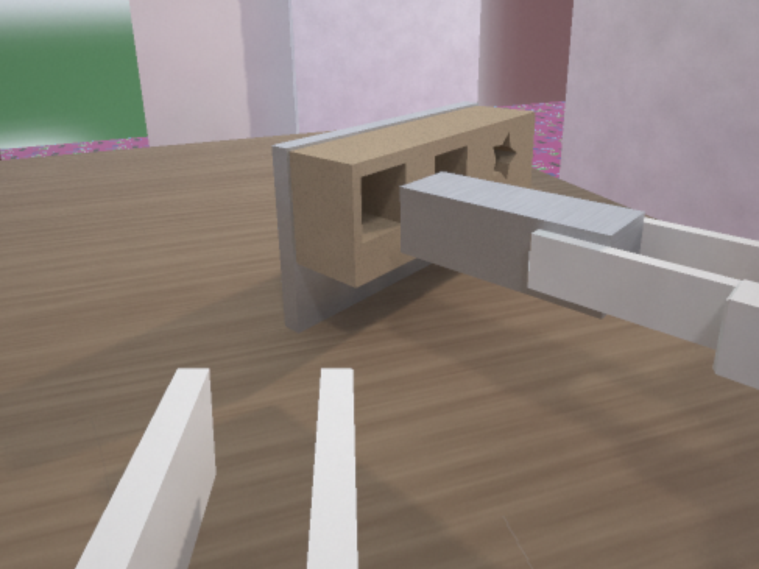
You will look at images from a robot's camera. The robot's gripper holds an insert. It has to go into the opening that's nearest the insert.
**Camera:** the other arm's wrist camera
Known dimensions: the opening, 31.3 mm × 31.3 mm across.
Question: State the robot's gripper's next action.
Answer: It's lined up and straight, so push it straight in.

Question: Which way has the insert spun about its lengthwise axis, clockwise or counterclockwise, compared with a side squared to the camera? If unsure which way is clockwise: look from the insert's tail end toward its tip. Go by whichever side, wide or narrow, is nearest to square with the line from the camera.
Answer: Counterclockwise
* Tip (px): (421, 211)
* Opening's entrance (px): (384, 202)
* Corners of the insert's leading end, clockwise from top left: (400, 186), (442, 171), (441, 233), (400, 252)
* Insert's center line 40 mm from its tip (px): (503, 232)
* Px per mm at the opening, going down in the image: 2.2
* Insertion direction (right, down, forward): [-0.71, -0.19, 0.68]
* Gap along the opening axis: 21.6 mm
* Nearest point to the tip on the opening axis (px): (421, 212)
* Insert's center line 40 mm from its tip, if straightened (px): (503, 232)
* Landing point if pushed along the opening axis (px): (384, 201)
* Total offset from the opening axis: 0.4 mm
